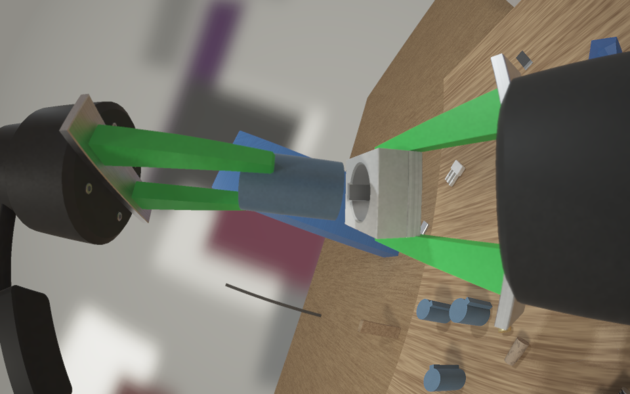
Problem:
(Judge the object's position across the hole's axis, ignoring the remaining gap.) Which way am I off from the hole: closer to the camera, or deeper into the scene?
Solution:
Closer to the camera.
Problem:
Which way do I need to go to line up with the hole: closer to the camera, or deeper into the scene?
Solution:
Deeper into the scene.
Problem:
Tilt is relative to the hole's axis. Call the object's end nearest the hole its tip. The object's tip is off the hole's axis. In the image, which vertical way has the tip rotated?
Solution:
Down
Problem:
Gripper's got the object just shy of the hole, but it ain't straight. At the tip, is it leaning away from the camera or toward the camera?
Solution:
Toward
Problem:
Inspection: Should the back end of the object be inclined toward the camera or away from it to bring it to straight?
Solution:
The back end should be inclined 4° toward the camera.
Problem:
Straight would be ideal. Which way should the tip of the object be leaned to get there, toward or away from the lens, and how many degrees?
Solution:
Away from the lens, 4°
